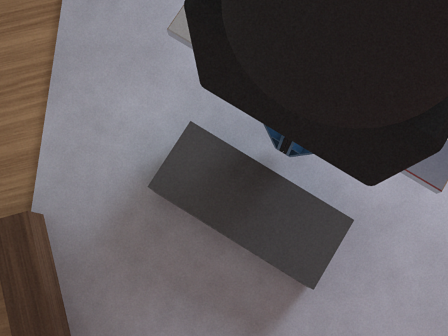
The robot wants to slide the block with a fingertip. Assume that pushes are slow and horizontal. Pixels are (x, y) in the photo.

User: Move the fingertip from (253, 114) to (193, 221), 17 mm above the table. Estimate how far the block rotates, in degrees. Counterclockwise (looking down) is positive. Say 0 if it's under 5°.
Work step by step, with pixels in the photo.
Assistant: In the photo, it goes mostly down.
The center of mass is at (249, 205).
The push's line passes left of the center of mass.
Pushing down, left of the center of mass, turns it counterclockwise.
Answer: 46
